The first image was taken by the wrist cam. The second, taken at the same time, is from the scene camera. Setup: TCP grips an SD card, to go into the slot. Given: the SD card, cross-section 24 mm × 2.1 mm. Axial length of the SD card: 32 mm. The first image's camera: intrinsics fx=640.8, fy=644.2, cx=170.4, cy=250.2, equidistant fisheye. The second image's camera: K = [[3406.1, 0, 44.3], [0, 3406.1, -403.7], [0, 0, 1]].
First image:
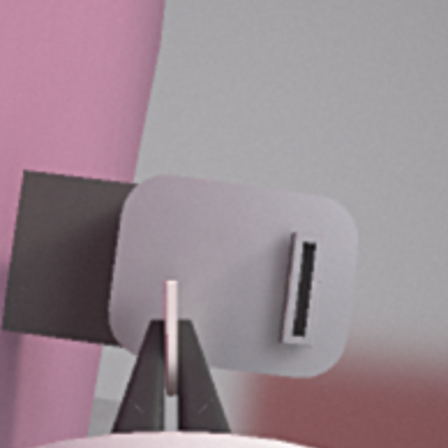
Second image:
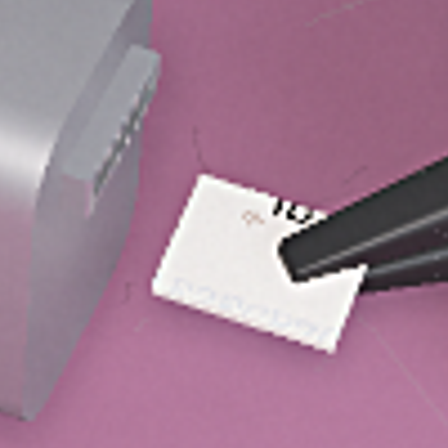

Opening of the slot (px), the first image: (304, 289)
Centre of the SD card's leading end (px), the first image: (167, 327)
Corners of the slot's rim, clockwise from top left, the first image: (303, 241), (316, 243), (305, 337), (291, 335)
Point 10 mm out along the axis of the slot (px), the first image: (313, 289)
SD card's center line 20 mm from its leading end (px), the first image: (169, 334)
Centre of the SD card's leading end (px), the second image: (176, 232)
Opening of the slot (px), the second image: (124, 135)
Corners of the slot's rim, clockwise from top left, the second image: (154, 73), (153, 90), (94, 198), (95, 182)
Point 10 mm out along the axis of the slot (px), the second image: (183, 154)
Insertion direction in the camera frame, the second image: [-0.92, -0.27, 0.28]
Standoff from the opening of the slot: 5.7 mm
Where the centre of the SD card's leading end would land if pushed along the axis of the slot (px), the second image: (144, 222)
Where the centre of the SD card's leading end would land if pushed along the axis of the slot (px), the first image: (166, 326)
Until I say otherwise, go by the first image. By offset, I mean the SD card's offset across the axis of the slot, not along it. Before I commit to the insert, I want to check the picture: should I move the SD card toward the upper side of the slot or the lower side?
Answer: Move it toward the upper side in the picture.
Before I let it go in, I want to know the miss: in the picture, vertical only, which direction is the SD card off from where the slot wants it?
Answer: Down
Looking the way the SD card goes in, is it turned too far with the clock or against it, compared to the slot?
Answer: Against it
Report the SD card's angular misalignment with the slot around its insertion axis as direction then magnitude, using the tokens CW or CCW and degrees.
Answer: CCW 8
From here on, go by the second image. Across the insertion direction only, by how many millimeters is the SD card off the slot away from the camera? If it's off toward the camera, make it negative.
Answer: +36.5 mm
